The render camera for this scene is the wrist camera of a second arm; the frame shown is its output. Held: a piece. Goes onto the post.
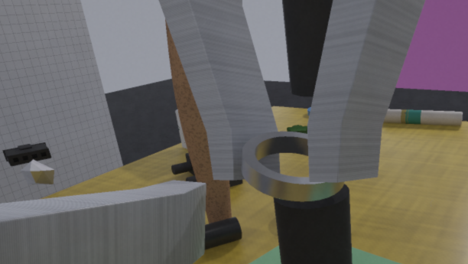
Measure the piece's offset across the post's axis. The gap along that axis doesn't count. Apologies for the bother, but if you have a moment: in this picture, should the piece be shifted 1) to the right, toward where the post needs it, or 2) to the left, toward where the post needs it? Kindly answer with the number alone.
1
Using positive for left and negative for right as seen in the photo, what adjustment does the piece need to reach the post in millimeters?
-5.0 mm
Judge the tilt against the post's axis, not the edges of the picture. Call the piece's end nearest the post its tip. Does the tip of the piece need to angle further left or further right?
Further right
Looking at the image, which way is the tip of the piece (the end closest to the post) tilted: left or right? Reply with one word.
left
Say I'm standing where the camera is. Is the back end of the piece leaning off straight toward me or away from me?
Toward
